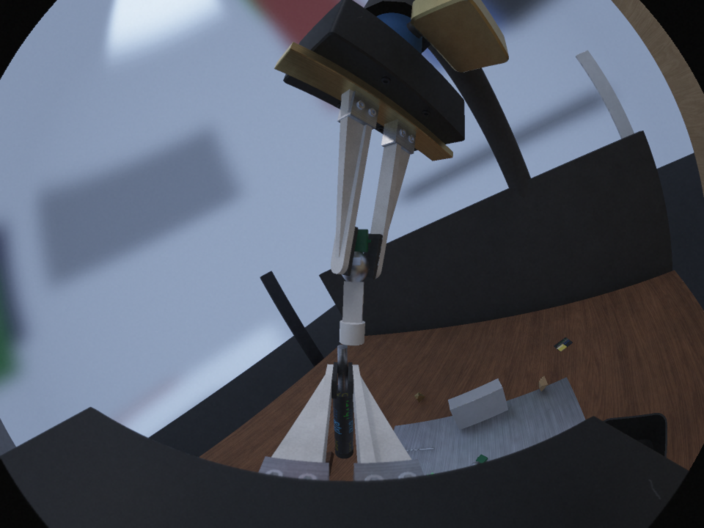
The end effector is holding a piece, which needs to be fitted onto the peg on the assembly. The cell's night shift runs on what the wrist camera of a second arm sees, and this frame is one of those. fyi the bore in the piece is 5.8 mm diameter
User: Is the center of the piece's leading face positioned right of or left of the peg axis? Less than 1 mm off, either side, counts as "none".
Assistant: right
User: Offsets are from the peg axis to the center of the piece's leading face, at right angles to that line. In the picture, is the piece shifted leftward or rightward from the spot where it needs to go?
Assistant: It's shifted rightward.
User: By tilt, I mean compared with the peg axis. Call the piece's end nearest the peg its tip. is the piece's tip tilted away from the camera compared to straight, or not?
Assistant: no
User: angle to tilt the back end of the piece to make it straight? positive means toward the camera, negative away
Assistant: +9.6°
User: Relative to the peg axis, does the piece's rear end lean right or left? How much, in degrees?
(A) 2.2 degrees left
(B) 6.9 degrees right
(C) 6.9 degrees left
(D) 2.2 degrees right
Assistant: D
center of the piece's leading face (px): (351, 342)
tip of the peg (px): (342, 346)
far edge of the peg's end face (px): (342, 344)
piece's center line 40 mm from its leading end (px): (354, 266)
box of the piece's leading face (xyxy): [339, 339, 364, 345]
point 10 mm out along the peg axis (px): (342, 329)
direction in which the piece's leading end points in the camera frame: [-0.03, 1.00, -0.01]
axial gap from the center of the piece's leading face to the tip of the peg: 1.2 mm
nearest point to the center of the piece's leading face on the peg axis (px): (342, 344)
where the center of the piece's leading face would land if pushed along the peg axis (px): (351, 344)
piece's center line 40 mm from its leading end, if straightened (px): (351, 267)
